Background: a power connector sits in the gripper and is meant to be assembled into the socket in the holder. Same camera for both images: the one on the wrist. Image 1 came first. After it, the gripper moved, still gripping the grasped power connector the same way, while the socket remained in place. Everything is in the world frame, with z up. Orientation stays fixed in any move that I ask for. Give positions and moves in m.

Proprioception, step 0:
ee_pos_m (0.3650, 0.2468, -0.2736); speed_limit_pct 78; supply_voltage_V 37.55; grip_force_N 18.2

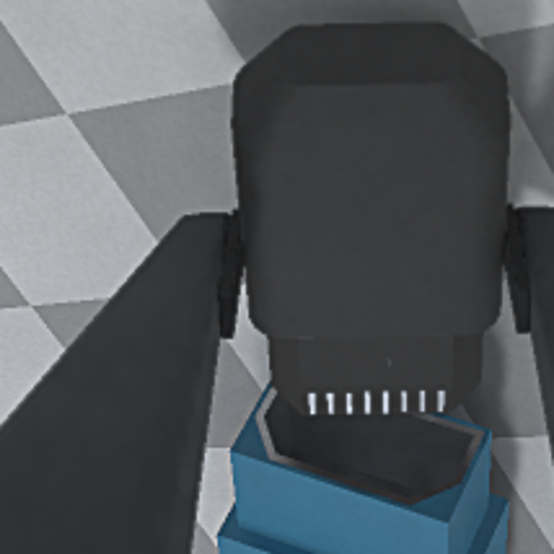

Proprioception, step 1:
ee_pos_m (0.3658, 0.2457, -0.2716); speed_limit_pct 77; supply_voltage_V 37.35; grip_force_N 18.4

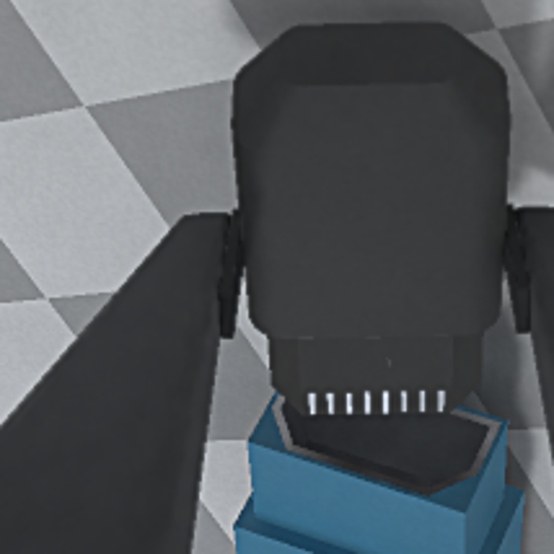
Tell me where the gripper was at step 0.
(0.3650, 0.2468, -0.2736)
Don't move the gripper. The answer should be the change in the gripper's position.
(0.0000, 0.0000, 0.0000)
